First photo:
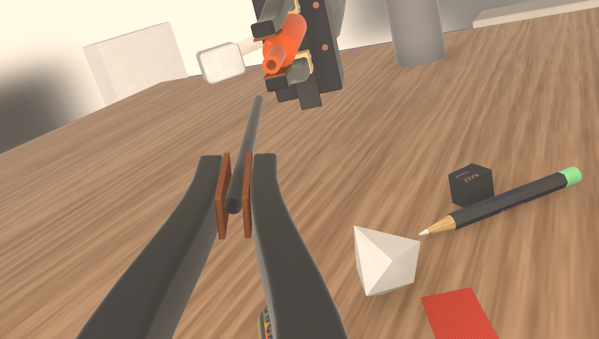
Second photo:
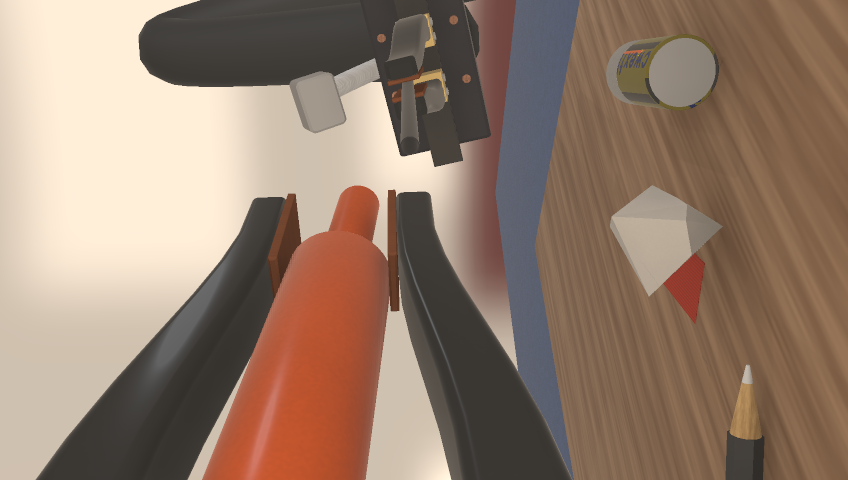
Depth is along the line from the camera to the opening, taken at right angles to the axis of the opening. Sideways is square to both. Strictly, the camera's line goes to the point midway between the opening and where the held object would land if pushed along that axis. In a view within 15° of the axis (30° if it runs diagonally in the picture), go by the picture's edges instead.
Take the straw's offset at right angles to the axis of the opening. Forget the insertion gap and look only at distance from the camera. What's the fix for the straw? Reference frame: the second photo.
Move it away from the camera.
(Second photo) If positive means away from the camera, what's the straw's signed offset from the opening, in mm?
-9.3 mm
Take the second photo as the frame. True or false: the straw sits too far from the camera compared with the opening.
False
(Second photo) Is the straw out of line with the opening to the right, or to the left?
right
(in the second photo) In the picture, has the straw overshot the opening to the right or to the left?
It has overshot to the right.
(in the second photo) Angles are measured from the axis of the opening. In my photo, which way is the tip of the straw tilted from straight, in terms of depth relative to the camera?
Toward the camera
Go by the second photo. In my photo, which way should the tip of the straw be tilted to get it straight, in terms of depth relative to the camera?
Away from the camera
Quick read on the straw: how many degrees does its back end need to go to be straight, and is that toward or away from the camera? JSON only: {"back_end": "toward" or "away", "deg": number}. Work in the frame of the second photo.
{"back_end": "toward", "deg": 8}
